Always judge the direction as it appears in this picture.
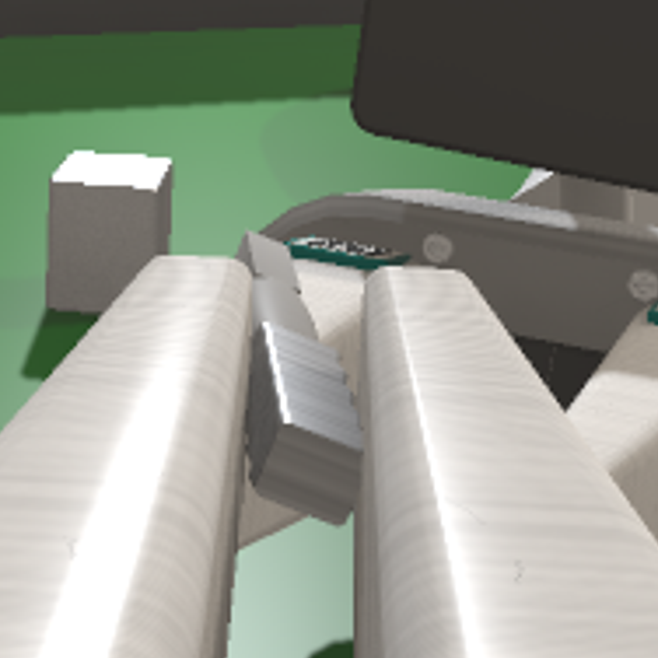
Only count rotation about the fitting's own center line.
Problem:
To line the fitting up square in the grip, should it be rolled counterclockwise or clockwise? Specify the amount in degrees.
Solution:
20 degrees counterclockwise

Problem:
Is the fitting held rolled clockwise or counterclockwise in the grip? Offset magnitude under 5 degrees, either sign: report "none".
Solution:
Clockwise
